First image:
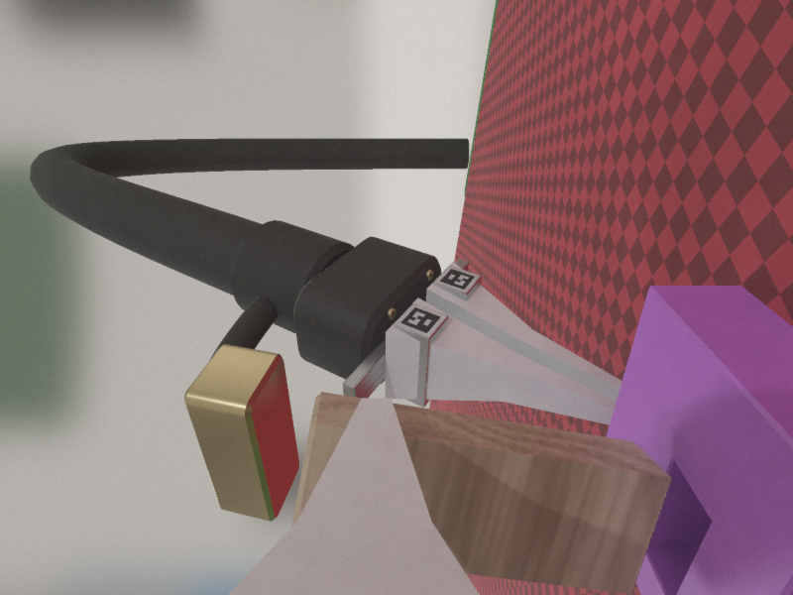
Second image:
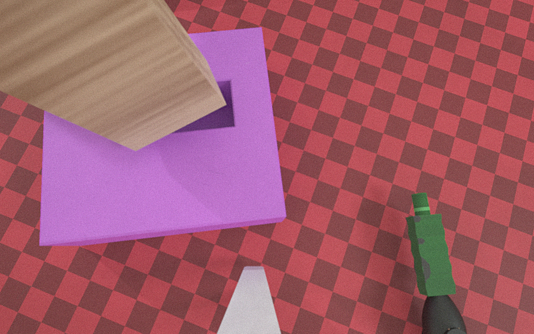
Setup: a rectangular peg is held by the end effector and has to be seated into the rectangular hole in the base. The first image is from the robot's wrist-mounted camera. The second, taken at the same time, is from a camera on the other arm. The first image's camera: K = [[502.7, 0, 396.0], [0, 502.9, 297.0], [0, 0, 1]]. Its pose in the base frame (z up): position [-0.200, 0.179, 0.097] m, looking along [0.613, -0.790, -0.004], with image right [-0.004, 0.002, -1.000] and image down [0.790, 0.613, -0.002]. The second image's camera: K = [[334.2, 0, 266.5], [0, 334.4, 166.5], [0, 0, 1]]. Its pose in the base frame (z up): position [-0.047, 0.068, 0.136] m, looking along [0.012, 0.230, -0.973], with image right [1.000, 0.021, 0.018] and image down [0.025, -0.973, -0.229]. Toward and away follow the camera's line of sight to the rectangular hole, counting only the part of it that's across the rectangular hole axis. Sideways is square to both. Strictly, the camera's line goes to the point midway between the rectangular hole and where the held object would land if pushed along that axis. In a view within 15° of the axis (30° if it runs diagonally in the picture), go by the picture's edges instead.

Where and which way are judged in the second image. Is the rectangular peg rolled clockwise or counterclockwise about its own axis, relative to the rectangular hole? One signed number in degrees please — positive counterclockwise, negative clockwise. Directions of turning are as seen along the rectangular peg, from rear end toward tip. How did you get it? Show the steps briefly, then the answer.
Across its tip, its midline runs from x=133, y=127 to x=214, y=85
Matched to the rectangular hole, that would run from x=130, y=115 to x=217, y=98
So it's rolled about 17° counterclockwise
Answer: +17

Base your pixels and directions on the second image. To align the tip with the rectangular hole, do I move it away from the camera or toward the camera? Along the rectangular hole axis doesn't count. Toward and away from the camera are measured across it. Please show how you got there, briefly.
The second image: tip at x=173, y=106, rectangular hole at x=185, y=107
The first image: tip at x=636, y=515, rectangular hole at x=671, y=532
Let g be the gap along the axis, d the offset away from the second image's camera, and s the offset to the right in the second image
s ≈ -3.4 mm
In the second image it looks 1.8 mm out along the axis: 0.44 g + 0.9 d + 0.03 s = 1.8
In the first image it looks 7.2 mm out along the axis: 0.89 g - 0.39 d + 0.23 s = 7.2
Solving: g = 8.1 mm, d = -1.9 mm
Answer: Away

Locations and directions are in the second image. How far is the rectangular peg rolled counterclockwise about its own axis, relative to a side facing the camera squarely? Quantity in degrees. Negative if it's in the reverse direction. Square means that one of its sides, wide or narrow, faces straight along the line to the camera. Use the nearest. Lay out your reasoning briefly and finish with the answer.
Across its tip, its midline runs from x=133, y=127 to x=214, y=85
Square to the camera, that would run from x=142, y=142 to x=203, y=71
So it's rolled about 25° clockwise
Answer: -25

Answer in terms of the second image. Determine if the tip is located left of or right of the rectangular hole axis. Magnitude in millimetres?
3.4 mm left

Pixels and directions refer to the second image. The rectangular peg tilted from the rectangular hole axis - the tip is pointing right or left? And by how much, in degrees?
11 degrees right

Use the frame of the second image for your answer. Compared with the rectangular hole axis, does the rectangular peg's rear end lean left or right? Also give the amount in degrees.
11 degrees left

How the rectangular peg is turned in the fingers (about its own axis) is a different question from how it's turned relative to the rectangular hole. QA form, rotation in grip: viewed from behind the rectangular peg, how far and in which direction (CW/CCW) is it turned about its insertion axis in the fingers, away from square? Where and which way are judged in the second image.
5° CCW

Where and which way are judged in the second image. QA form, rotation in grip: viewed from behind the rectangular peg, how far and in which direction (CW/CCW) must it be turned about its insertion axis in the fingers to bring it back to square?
5° CW

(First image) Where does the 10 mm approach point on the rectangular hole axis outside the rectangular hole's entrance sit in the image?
x=631, y=532

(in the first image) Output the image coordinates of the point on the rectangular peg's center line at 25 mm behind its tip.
x=544, y=502

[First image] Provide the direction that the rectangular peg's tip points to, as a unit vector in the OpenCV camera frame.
[0.98, 0.18, 0.11]

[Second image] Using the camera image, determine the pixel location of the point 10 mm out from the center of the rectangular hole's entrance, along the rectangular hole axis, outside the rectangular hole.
x=178, y=94

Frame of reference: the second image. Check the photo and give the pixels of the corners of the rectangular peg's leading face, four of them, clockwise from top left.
x=126, y=108, x=206, y=67, x=222, y=104, x=139, y=147

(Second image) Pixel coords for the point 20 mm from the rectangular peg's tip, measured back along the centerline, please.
x=138, y=78

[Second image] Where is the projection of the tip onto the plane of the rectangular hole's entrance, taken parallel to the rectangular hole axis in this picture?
x=179, y=116

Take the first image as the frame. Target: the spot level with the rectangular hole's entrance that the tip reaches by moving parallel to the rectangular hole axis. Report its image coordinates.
x=667, y=515

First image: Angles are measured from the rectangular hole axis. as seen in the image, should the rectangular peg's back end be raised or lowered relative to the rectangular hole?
it should be lowered.

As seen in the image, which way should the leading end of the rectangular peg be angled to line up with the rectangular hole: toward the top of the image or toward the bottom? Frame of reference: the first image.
top
